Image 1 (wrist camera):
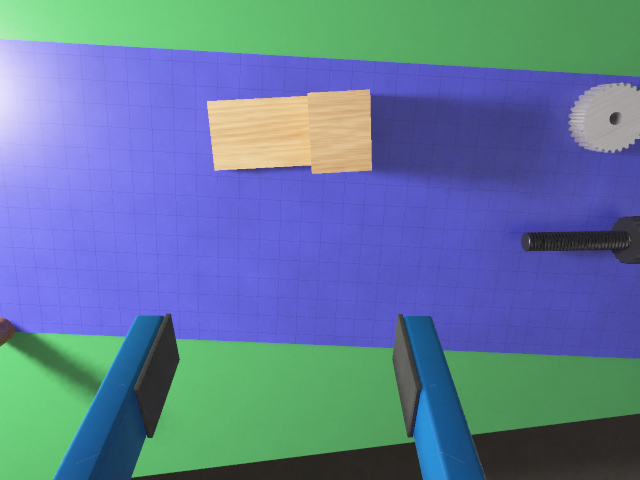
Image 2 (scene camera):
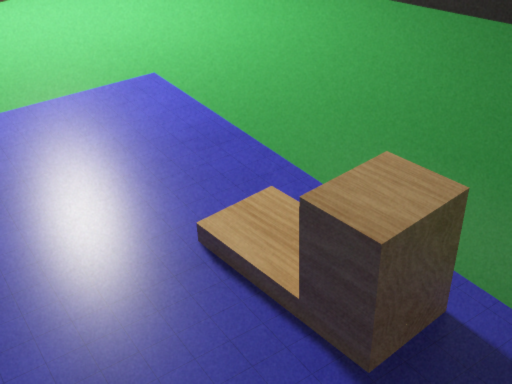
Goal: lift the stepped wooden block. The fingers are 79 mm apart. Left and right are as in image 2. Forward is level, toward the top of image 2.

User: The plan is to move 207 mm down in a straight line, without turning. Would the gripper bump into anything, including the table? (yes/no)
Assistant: no
